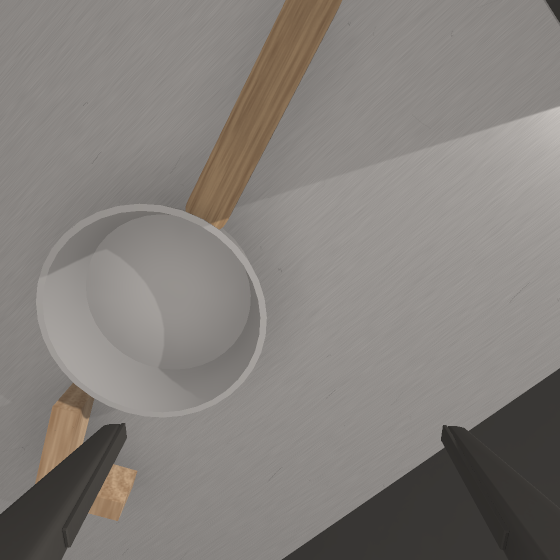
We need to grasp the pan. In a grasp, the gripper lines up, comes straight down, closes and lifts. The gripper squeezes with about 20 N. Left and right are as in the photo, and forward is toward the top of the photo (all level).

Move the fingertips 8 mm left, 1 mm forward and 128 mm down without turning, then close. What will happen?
It swings in the fingers, since they grip too far from its center of mass.

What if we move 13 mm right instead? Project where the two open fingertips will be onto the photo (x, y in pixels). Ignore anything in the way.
[172, 430] and [487, 432]

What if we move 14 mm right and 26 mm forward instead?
[168, 348] and [503, 351]
